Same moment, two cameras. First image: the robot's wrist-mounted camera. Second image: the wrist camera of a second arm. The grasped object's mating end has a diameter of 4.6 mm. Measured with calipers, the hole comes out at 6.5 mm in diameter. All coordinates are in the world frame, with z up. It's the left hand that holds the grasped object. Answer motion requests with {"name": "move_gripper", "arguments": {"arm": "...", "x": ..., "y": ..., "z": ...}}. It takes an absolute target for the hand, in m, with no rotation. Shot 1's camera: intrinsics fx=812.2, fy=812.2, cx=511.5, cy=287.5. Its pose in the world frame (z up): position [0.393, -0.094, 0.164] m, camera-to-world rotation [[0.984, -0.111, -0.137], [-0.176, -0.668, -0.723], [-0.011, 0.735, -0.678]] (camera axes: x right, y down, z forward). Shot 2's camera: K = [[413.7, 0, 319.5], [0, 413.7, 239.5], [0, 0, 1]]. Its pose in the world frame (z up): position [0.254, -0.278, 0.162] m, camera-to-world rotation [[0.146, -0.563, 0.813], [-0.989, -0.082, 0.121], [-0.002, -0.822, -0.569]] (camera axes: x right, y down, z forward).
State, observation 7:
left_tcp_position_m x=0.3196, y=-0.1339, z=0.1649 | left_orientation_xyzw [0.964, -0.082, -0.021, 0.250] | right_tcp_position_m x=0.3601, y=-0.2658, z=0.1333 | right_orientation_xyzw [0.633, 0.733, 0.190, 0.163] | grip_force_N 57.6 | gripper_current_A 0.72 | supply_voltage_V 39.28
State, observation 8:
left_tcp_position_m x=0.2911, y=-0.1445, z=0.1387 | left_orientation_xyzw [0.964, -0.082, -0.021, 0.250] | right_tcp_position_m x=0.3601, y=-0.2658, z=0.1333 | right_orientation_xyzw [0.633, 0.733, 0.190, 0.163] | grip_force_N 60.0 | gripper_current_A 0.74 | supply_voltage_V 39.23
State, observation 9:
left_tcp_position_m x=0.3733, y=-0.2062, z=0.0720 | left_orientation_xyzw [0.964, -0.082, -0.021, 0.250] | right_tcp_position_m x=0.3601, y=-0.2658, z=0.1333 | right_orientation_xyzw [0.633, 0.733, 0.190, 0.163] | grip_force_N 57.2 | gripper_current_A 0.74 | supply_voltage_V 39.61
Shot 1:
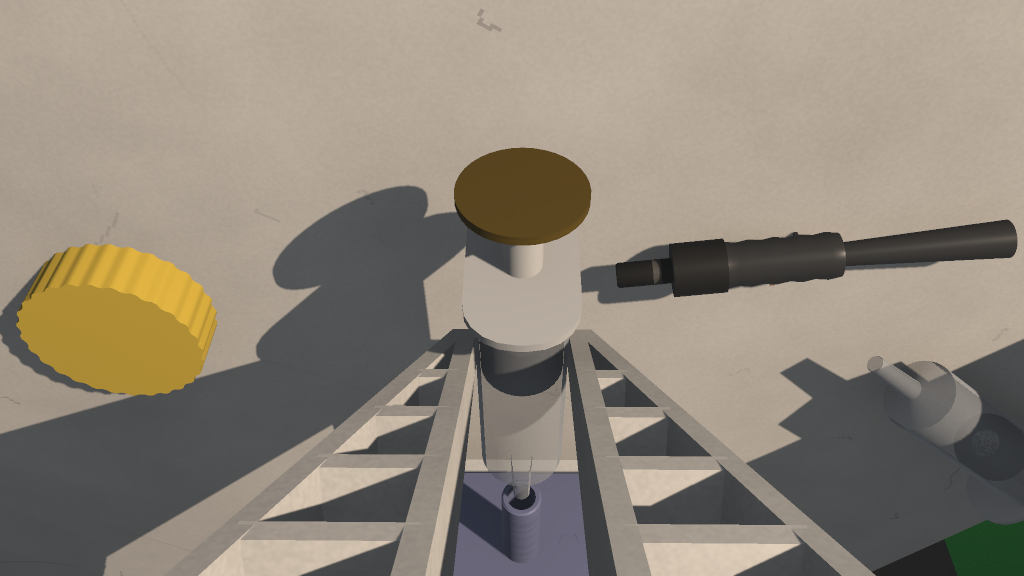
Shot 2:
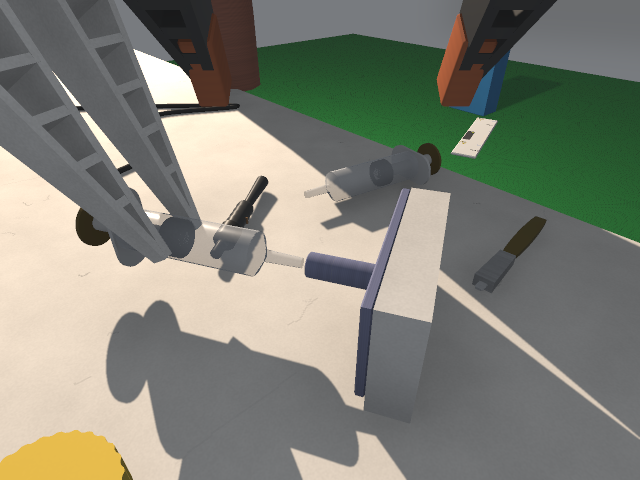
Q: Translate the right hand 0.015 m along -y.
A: {"name": "move_gripper", "arguments": {"arm": "right", "x": 0.3601, "y": -0.2808, "z": 0.1333}}

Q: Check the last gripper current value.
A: 0.74 A
